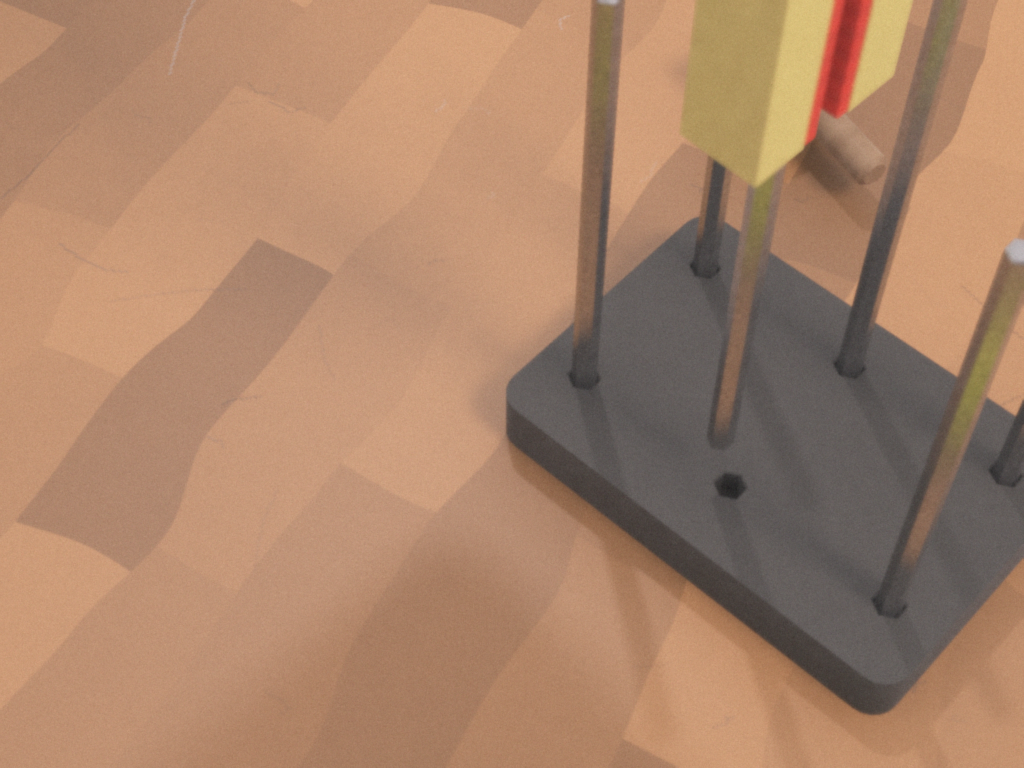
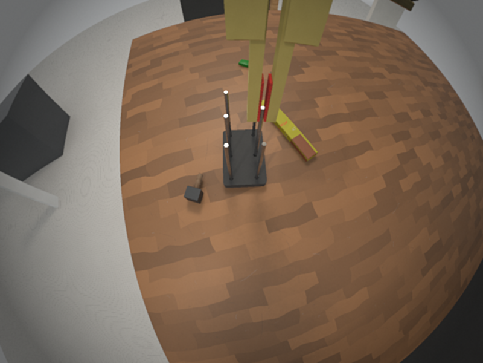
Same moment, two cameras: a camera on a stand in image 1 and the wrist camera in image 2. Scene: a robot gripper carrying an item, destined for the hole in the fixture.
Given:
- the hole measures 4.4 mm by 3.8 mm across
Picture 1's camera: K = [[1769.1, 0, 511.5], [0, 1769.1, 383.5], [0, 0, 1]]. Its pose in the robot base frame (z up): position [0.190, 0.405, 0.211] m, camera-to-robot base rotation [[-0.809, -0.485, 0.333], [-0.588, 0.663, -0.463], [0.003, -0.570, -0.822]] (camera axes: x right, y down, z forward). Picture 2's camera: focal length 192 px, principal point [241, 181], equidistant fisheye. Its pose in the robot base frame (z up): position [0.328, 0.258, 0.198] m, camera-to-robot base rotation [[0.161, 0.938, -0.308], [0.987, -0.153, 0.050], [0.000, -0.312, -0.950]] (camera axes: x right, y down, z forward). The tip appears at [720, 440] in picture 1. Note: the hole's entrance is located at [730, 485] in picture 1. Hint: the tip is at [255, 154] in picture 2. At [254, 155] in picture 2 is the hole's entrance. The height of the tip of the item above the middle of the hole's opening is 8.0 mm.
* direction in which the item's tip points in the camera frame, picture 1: [0.00, 0.57, 0.82]
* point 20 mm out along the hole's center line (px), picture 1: [747, 401]
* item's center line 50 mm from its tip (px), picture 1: [764, 186]
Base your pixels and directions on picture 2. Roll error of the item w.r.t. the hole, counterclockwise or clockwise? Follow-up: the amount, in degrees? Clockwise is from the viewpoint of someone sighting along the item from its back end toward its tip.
clockwise, 3°
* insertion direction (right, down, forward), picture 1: [0.00, 0.57, 0.82]
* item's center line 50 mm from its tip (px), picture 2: [259, 127]
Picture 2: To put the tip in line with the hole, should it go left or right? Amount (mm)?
left, 1 mm
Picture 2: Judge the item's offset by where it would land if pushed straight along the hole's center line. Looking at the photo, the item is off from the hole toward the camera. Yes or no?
Yes
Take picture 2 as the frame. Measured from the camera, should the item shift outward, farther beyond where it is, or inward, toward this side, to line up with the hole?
Outward
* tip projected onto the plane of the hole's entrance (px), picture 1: [714, 473]
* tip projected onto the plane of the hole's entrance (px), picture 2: [255, 157]
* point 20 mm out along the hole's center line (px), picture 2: [256, 146]
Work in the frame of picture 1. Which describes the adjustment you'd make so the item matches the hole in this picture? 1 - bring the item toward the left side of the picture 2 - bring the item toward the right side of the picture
2
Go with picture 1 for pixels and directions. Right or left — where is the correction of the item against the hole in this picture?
Right
